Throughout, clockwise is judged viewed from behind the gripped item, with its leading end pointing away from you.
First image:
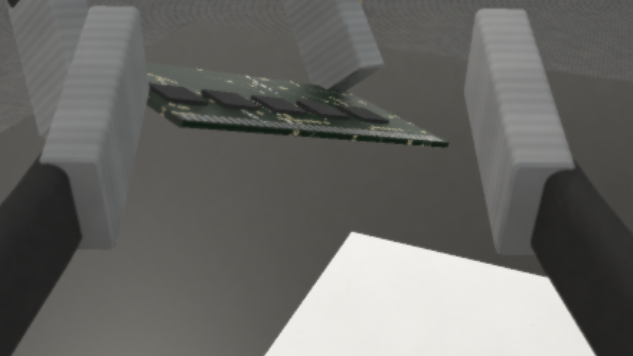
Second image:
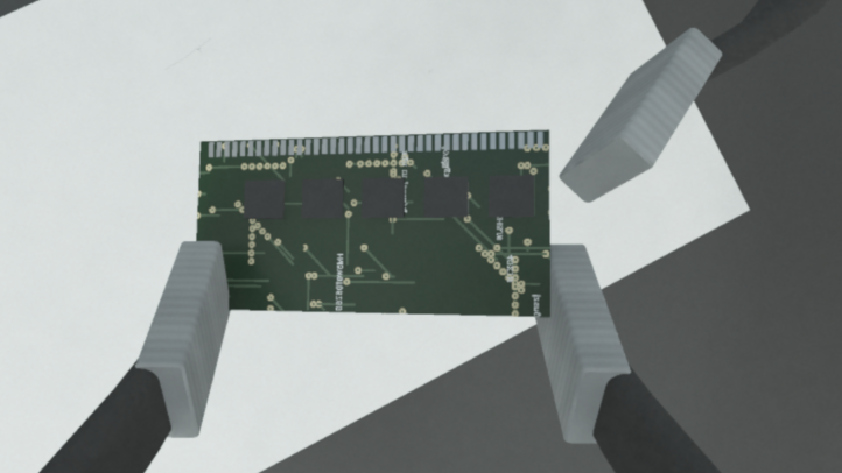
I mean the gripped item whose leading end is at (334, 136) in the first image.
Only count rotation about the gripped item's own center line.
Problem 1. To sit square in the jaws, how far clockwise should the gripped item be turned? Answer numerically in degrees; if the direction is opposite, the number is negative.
12
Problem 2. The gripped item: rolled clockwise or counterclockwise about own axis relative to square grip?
Counterclockwise
